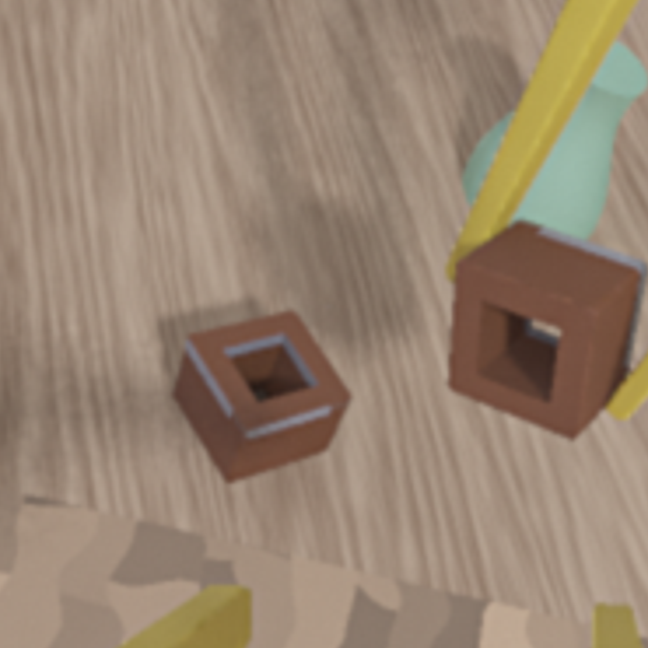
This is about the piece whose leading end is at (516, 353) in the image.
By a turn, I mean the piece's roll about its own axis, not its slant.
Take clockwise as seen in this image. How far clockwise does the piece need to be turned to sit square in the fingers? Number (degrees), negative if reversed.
22
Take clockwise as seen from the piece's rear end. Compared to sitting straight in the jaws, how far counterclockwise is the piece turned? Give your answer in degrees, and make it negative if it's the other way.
-22
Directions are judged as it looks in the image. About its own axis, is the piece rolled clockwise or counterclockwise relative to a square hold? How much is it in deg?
Counterclockwise, 22°
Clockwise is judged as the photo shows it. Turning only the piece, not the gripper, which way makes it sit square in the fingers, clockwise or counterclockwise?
Clockwise
